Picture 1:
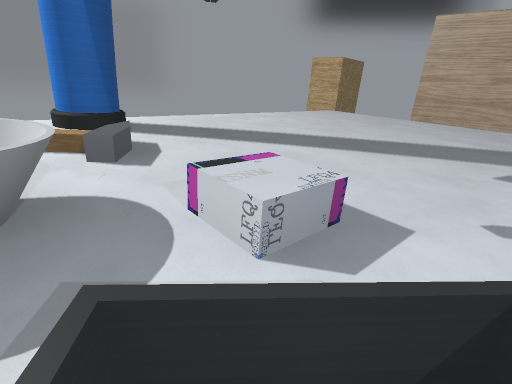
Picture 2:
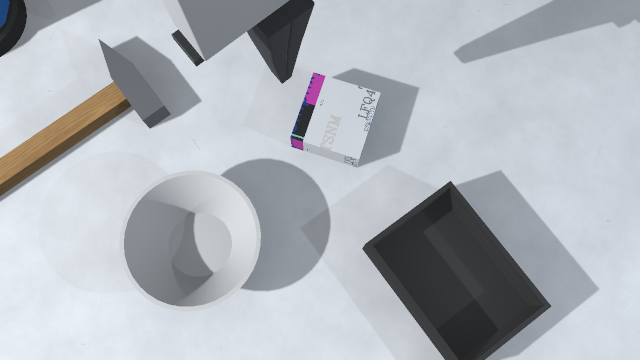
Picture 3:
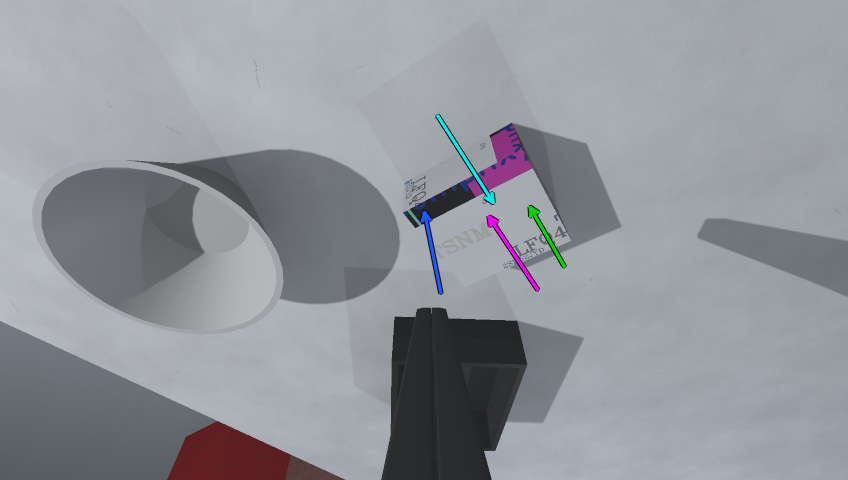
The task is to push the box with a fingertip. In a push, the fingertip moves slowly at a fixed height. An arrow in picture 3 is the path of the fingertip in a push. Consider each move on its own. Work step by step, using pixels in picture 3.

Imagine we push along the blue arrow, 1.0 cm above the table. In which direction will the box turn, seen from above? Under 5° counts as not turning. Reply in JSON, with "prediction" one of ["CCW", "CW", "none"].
Center of mass: (486, 211)
Path: (440, 292) to (424, 212)
Looking along the push, its line passes 3.2 cm left of the center of mass.
Pushing on the left turns it clockwise.
Answer: {"prediction": "CW"}

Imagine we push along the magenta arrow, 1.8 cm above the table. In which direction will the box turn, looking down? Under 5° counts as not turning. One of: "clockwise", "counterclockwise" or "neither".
Center of mass: (486, 211)
Path: (537, 289) to (489, 217)
Looking along the push, its line passes 0.1 cm right of the center of mass.
That leaves almost no lever to turn it.
Answer: neither
